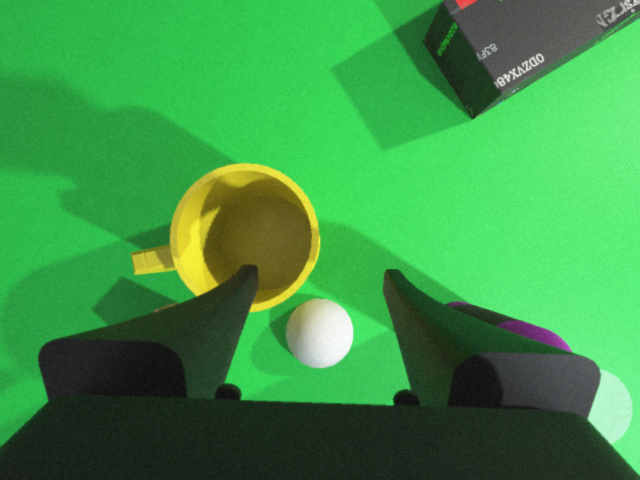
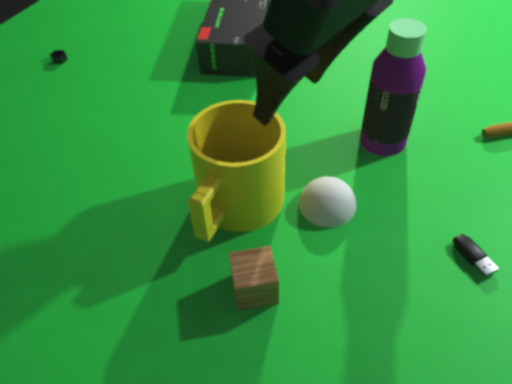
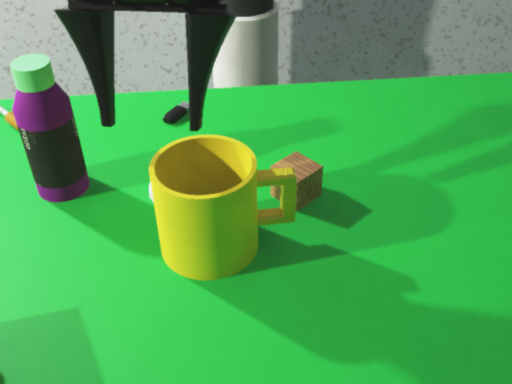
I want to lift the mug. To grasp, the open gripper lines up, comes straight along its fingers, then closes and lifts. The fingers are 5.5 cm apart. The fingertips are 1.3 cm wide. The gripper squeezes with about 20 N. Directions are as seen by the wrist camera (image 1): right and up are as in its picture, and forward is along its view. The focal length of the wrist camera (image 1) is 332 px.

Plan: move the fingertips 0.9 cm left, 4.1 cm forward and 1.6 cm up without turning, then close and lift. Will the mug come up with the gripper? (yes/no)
yes

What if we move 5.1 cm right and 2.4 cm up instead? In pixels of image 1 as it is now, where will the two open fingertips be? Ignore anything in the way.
(374, 221) and (499, 225)

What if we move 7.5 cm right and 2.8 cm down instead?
(427, 339) and (553, 343)

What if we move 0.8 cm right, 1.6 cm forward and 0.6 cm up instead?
(281, 261) and (394, 264)

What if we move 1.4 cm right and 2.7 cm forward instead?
(295, 271) and (401, 274)
